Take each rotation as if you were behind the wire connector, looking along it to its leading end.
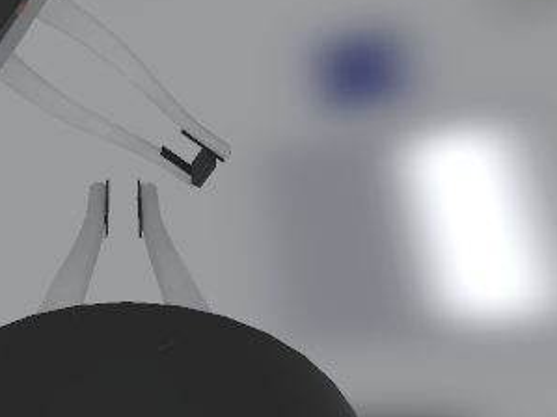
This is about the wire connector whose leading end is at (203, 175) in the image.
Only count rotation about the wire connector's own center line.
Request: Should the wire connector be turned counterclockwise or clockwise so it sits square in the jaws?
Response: Counterclockwise
